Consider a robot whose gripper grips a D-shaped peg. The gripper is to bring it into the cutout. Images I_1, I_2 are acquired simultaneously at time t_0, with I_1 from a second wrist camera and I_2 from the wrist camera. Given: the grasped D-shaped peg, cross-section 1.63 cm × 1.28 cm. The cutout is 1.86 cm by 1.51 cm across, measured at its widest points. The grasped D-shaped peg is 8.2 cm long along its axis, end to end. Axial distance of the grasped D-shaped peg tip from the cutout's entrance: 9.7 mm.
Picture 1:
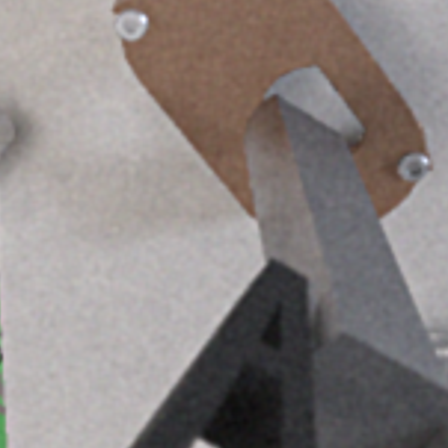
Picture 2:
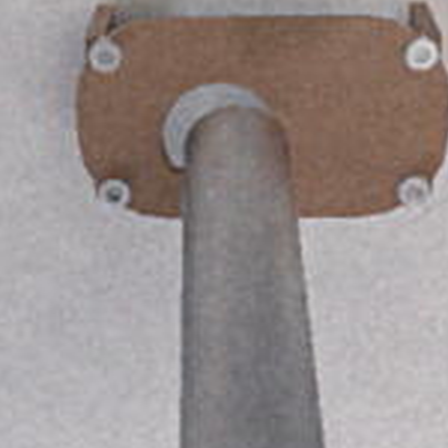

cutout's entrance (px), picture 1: [314, 118]
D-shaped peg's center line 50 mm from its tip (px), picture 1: [332, 264]
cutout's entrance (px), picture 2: [220, 139]
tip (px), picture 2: [236, 150]
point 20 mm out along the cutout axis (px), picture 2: [217, 193]
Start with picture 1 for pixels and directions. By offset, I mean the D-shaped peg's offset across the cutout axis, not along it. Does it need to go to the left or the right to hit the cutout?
right
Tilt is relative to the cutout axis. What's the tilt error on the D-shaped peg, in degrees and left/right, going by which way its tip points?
6° left
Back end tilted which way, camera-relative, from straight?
Toward the camera.
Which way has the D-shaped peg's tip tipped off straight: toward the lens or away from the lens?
Away from the lens, by 7°.
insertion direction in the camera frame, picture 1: [-0.05, -0.32, 0.95]
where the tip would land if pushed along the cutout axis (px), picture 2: [236, 126]
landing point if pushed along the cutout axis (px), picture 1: [294, 113]
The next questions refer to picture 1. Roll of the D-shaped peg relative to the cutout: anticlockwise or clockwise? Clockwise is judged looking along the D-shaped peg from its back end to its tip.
anticlockwise
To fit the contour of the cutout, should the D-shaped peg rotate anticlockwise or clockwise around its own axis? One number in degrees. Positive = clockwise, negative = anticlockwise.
20
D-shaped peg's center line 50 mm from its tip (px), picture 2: [248, 376]
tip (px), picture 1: [293, 137]
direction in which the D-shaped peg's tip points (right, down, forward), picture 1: [-0.16, -0.21, 0.96]
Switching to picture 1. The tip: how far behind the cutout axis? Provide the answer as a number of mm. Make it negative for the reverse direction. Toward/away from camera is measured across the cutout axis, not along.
-1
